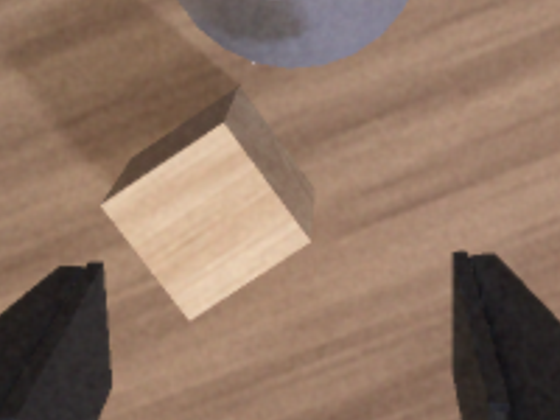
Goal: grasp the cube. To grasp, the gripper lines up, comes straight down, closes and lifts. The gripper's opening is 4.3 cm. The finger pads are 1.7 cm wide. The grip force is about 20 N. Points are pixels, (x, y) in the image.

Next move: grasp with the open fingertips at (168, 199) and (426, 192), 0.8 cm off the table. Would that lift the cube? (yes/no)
no
